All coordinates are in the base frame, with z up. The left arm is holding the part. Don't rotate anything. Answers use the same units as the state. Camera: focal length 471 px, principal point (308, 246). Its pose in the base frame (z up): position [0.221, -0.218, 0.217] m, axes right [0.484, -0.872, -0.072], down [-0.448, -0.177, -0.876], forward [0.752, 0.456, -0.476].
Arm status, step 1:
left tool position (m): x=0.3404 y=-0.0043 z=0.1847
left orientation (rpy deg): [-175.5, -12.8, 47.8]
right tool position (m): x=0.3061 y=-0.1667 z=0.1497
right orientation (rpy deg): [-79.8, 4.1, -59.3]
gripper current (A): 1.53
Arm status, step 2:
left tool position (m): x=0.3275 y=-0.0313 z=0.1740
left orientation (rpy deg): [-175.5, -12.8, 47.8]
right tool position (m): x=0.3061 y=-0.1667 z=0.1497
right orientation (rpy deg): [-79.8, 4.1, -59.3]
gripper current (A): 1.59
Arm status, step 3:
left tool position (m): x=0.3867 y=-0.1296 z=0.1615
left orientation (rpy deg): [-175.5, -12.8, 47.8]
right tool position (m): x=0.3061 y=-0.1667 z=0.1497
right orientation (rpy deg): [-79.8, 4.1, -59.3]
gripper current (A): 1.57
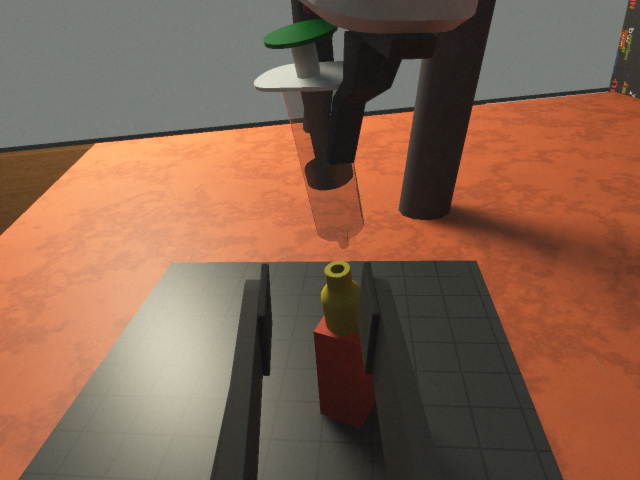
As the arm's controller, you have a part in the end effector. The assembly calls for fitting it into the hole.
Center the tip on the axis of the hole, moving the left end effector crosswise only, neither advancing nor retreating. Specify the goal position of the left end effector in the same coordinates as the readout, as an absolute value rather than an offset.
x=0.3828 y=-0.1263 z=0.1608
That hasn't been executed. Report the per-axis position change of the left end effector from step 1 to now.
x=0.0463 y=-0.1253 z=-0.0232
